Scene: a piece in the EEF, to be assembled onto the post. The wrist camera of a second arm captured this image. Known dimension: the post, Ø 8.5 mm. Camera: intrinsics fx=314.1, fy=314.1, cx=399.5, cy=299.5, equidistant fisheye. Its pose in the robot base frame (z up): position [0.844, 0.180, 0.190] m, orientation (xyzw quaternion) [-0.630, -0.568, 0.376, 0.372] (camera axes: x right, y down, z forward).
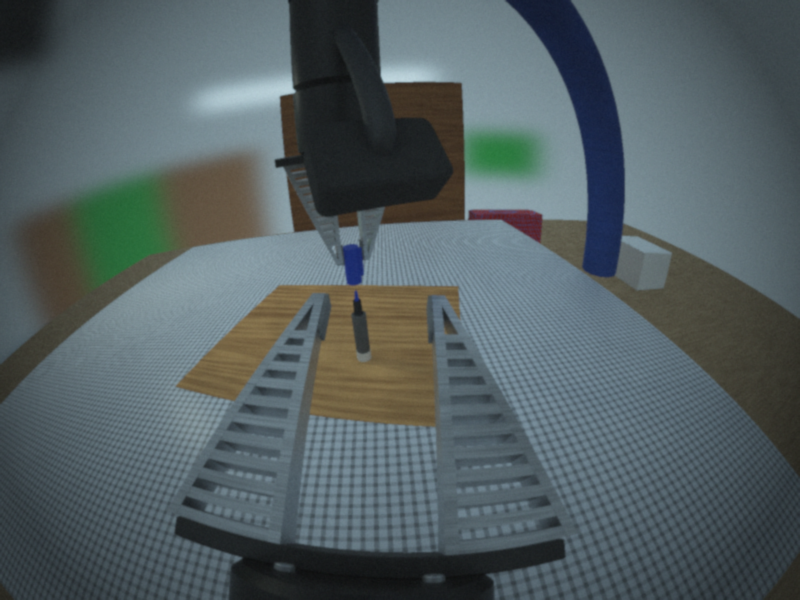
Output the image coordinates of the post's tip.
(355, 291)

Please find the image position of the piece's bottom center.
(354, 282)

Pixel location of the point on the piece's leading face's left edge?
(346, 283)

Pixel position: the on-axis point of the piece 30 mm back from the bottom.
(350, 250)

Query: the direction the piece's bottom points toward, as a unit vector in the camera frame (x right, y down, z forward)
[0.04, 0.86, 0.51]

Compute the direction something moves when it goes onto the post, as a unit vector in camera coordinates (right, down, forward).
[0.05, 0.90, 0.44]

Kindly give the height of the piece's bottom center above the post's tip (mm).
10 mm

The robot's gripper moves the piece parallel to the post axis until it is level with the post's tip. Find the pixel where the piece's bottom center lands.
(355, 292)

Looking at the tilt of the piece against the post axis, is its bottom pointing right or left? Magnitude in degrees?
0 deg

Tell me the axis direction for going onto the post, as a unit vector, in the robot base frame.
[0.00, 0.00, -1.00]

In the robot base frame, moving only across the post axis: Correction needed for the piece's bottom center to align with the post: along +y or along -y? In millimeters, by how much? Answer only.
0 mm

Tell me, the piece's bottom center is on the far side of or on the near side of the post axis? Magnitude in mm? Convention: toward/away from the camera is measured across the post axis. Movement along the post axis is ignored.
Unclear from this view: somewhere between 9 mm to the near side and 1 mm to the far side. A closer look or another angle would help.

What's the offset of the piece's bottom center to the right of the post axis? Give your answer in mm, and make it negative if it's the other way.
0

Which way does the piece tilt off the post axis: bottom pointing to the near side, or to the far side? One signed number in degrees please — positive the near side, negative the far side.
-4

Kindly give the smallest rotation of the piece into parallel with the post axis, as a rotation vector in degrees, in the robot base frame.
[0, -4, 0]
